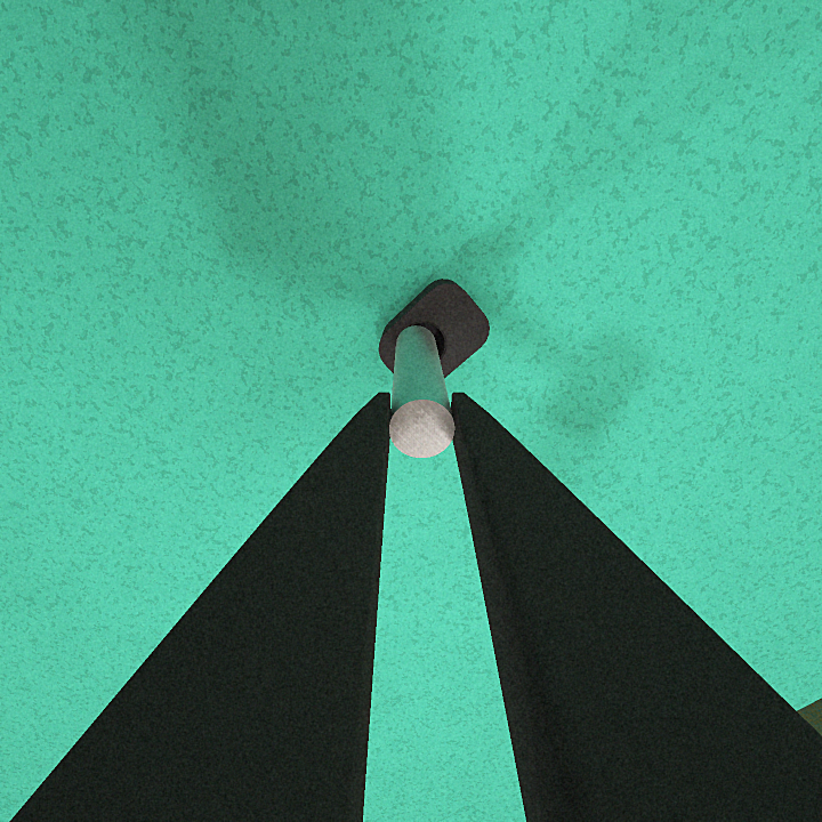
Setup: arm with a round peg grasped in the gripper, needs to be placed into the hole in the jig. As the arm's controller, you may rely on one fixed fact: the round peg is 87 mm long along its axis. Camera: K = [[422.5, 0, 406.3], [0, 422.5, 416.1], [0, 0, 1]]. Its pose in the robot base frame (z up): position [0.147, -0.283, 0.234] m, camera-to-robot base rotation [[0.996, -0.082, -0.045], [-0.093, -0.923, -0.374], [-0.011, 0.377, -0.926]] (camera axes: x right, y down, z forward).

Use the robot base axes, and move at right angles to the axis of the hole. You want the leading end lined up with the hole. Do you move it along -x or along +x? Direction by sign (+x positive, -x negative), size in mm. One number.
+3.5
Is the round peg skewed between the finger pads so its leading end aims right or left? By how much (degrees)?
0°
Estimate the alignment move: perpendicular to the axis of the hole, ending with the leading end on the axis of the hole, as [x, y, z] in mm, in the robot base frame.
[3.5, -1.9, 0.0]
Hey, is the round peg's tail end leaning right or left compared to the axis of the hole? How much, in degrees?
right, 1°
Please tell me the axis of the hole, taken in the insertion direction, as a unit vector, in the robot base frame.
[0.00, 0.00, -1.00]
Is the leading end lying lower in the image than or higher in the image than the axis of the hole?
higher
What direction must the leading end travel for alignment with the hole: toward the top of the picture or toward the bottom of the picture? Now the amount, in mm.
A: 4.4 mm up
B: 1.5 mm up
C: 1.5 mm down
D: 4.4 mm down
C
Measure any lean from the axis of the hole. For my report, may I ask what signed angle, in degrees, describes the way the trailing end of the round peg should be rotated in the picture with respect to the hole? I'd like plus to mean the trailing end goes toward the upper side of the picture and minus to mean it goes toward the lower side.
+3°
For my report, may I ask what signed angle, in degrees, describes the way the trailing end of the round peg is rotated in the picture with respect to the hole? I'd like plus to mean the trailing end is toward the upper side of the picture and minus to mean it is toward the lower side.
-3°
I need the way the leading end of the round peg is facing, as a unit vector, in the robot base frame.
[-0.01, 0.06, -1.00]
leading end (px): (415, 345)
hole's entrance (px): (423, 345)
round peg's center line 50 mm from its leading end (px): (418, 383)
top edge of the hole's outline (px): (423, 323)
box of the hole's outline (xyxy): [401, 323, 444, 366]
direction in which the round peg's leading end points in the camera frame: [0.00, -0.43, 0.90]
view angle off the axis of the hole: 13°
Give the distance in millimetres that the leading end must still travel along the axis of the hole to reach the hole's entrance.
Unclear from nearly end-on: probably 0 to 21 mm. A look from the side would settle it.
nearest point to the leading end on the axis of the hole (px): (423, 348)
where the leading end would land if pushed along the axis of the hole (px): (415, 341)
